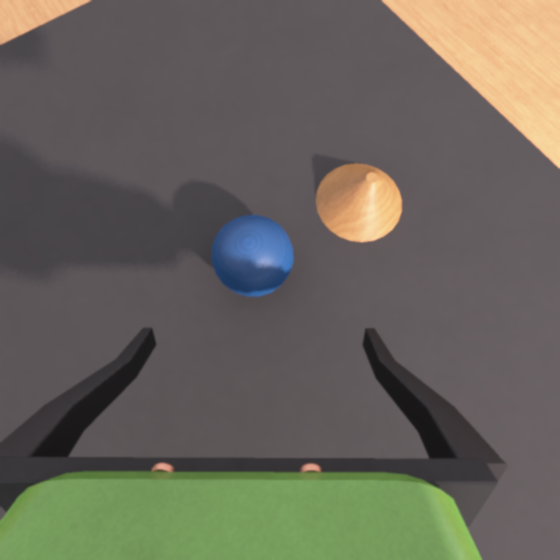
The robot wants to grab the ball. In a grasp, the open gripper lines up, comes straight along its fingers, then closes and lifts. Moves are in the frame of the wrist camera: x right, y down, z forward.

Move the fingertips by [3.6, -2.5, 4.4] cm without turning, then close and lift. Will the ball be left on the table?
Yes.
